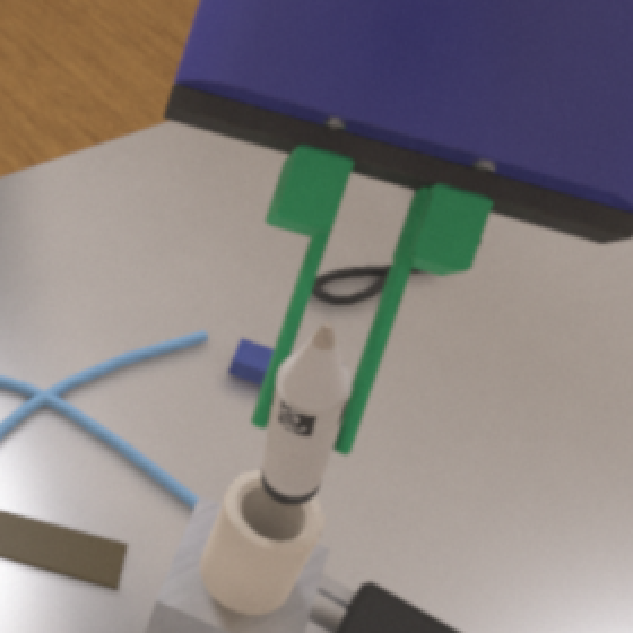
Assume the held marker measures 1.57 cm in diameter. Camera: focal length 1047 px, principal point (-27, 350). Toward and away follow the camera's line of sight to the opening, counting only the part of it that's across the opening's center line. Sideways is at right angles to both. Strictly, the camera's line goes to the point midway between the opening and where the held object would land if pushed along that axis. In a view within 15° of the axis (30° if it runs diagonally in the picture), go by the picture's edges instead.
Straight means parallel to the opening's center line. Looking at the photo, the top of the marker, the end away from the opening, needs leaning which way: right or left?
right

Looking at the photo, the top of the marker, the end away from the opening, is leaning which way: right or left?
left

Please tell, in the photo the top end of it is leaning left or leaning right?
left

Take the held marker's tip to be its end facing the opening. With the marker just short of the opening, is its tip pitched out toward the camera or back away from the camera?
Back away from the camera
